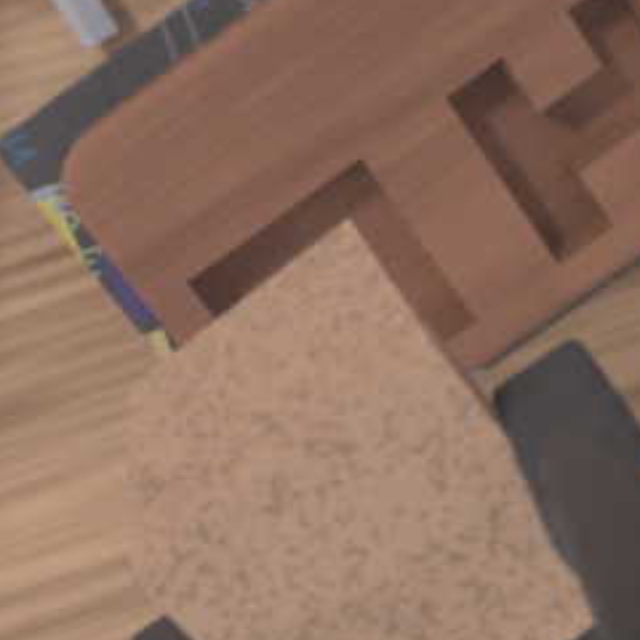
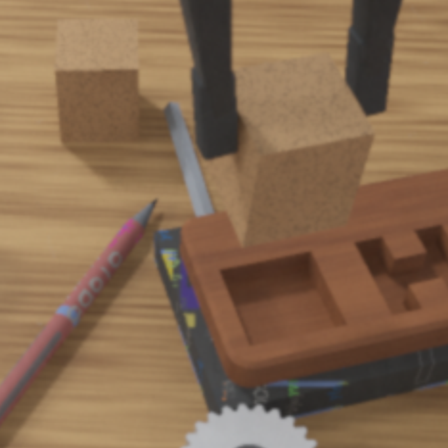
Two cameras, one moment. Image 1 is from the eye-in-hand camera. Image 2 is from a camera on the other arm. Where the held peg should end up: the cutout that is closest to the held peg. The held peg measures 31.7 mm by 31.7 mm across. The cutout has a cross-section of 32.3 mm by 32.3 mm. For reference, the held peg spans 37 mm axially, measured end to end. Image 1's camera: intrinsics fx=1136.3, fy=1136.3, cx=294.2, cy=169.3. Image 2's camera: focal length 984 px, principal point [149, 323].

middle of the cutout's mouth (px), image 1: [334, 302]
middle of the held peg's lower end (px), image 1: [319, 400]
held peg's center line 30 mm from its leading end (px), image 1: [375, 544]
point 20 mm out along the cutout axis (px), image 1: [353, 348]
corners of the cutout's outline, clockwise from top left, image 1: [186, 282], [361, 157], [477, 321], [309, 439]
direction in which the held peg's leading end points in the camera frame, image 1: [-0.15, -0.25, 0.96]
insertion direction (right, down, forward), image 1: [-0.10, -0.20, 0.97]
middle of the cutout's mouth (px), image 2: [281, 296]
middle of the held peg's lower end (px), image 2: [275, 195]
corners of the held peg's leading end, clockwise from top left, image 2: [206, 166], [305, 147], [346, 225], [242, 247]
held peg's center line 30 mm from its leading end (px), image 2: [291, 120]
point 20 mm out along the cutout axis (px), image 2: [288, 255]
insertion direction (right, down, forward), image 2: [0.00, 0.61, 0.79]
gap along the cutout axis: 4.1 cm
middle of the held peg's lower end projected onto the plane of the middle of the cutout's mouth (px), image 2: [262, 286]
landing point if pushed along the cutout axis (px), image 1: [288, 291]
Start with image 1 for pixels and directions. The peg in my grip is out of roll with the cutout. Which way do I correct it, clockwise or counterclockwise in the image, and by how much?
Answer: Clockwise, by 2°.
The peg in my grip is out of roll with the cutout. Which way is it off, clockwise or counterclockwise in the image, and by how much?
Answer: Counterclockwise, by 2°.
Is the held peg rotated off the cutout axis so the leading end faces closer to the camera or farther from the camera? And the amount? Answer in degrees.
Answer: closer, 3 degrees
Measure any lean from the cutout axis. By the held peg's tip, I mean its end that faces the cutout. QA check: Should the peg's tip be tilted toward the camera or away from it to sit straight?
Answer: The tip should be tilted 3° away from the camera.
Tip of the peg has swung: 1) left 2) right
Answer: 1
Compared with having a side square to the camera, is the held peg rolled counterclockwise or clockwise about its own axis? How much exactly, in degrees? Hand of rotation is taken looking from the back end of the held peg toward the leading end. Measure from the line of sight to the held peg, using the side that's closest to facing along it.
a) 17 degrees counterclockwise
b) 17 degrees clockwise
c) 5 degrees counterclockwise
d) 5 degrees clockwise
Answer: a
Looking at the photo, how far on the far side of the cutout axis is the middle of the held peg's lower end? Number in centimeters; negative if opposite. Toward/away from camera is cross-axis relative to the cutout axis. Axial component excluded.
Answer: -0.4
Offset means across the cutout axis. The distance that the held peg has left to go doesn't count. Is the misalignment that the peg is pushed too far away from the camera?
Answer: No
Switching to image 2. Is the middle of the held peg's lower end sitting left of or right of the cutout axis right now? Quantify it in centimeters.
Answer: left, 0.7 cm
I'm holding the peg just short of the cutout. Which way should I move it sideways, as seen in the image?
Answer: Right.
